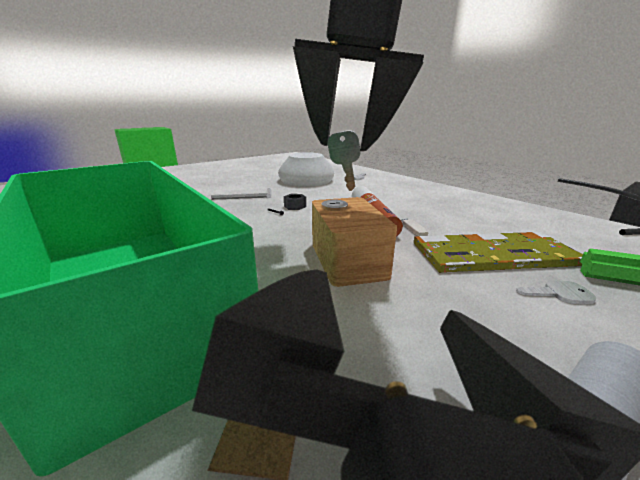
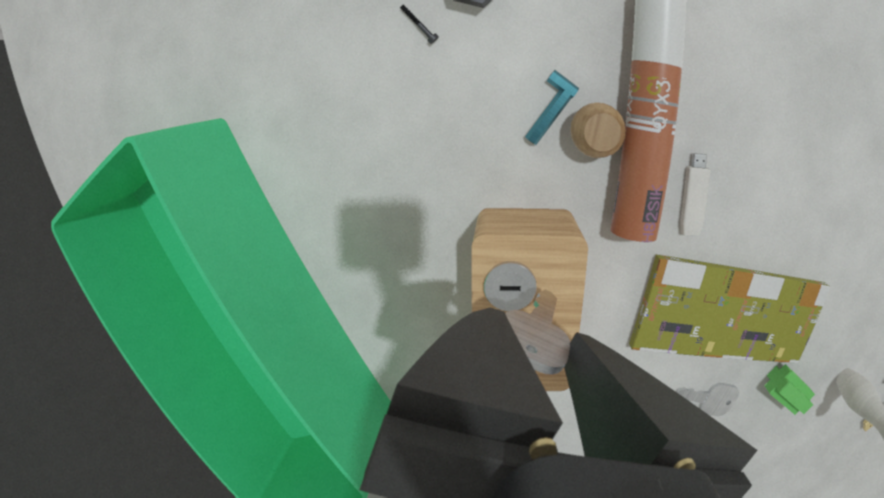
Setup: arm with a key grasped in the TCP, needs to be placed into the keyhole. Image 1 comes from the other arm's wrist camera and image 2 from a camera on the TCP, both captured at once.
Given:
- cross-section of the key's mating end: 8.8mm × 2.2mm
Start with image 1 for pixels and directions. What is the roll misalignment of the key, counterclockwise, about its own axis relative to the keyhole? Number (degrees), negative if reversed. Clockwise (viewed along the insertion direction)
-20
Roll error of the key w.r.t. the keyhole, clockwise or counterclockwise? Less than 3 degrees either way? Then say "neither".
clockwise
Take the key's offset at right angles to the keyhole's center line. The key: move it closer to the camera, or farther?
Closer
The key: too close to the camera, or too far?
Too far
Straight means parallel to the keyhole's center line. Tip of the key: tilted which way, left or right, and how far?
11° to the right
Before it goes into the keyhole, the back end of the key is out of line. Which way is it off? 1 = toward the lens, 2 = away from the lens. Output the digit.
1
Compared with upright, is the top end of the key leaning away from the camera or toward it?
toward
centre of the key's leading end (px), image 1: (350, 190)
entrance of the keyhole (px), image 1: (334, 203)
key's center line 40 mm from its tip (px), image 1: (343, 142)
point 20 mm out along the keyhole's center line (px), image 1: (335, 179)
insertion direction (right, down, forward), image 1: [0.00, 0.91, 0.42]
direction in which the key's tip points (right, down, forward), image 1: [0.20, 0.87, 0.46]
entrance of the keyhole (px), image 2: (510, 288)
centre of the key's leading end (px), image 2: (547, 292)
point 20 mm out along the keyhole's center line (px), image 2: (510, 310)
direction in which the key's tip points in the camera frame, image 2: [0.33, -0.35, 0.88]
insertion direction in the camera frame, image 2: [0.13, -0.35, 0.93]
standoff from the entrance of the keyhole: 9.5 mm
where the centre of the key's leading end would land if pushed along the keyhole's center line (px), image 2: (545, 282)
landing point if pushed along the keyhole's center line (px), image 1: (350, 201)
